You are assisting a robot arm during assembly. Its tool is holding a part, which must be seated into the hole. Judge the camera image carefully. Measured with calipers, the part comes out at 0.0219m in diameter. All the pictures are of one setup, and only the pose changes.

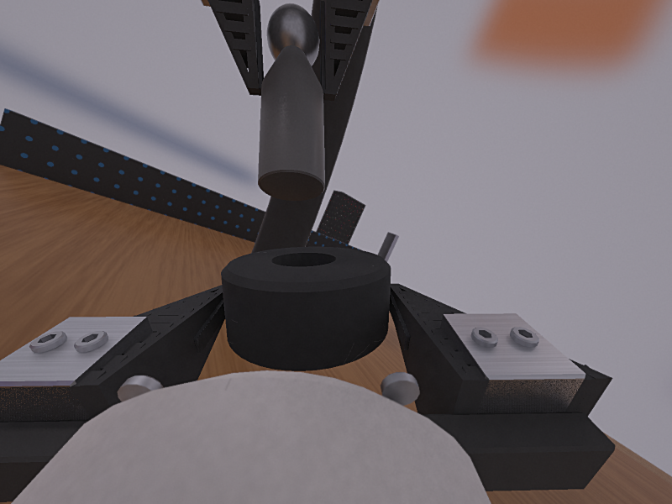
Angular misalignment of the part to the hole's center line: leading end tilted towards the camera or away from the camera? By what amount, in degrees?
Towards, 21°
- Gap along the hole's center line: 24.2 mm

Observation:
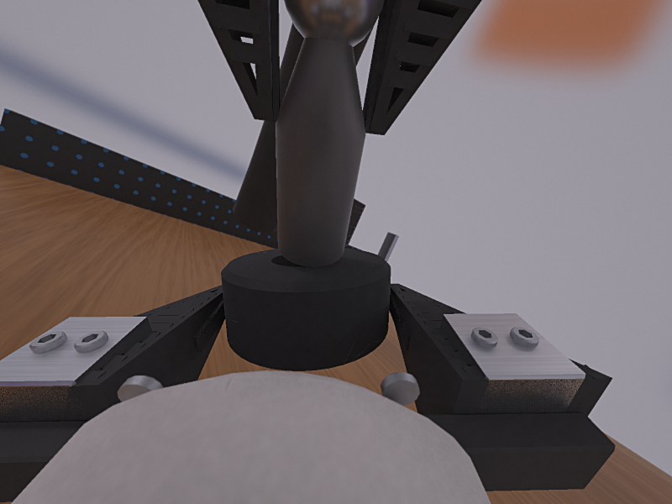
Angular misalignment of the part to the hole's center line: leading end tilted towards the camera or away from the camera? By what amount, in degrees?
Away, 27°
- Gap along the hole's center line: 4.9 mm

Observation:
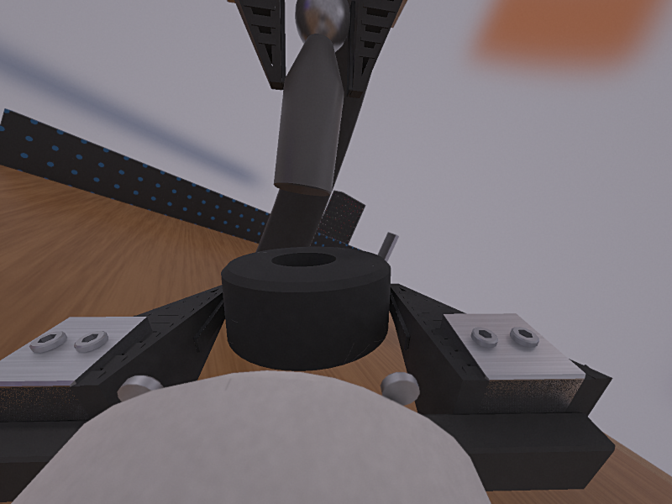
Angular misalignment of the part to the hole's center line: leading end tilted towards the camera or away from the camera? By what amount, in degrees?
Towards, 4°
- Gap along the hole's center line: 24.2 mm

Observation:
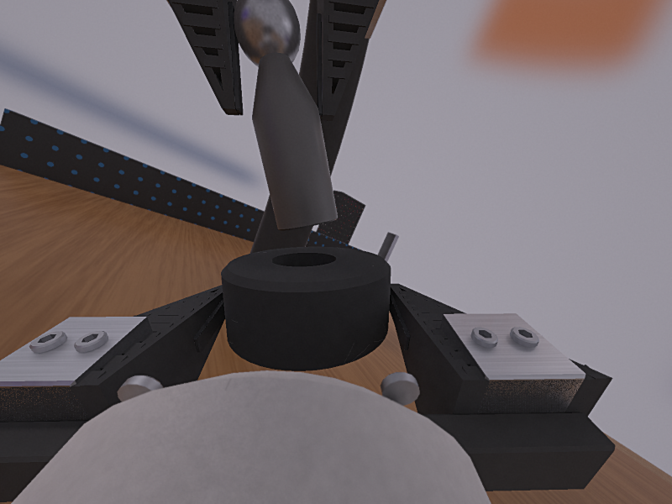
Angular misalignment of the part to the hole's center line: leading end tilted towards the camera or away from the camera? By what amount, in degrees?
Away, 1°
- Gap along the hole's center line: 11.9 mm

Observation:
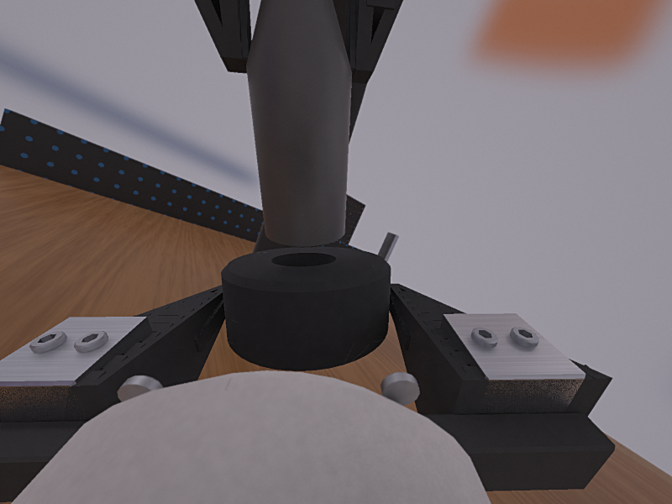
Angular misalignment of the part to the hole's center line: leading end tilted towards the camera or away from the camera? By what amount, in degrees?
Away, 15°
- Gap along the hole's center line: 11.1 mm

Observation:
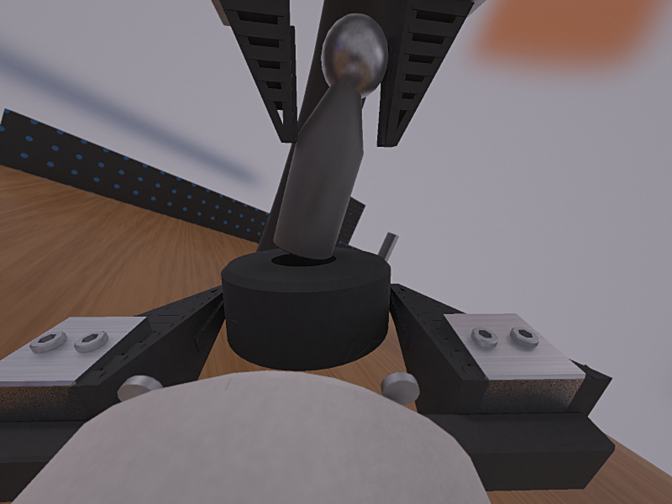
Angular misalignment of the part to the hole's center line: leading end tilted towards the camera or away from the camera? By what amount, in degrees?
Away, 8°
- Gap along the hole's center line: 3.4 mm
